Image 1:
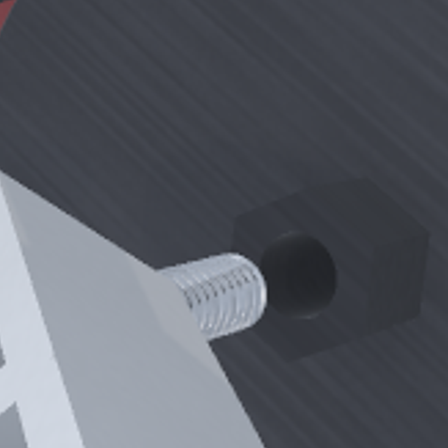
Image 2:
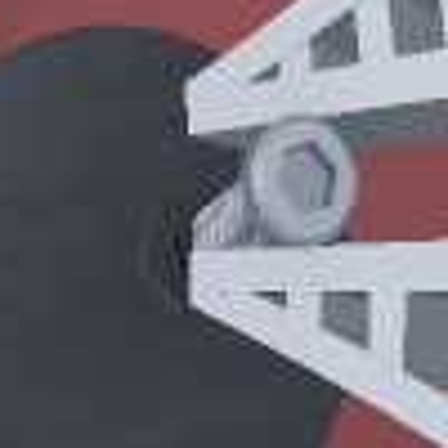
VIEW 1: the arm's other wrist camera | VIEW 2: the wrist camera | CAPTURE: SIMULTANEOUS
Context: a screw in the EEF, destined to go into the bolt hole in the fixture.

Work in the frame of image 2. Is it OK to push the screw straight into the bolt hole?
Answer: Yes. It's lined up and straight, so slide it straight in.
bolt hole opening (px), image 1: (297, 275)
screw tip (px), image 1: (234, 291)
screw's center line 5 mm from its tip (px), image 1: (201, 300)
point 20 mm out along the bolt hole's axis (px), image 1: (168, 310)
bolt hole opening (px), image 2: (200, 247)
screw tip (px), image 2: (215, 236)
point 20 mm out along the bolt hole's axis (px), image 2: (231, 229)
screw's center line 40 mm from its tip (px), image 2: (299, 183)
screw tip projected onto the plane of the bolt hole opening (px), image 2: (200, 245)
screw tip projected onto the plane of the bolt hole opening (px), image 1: (298, 274)
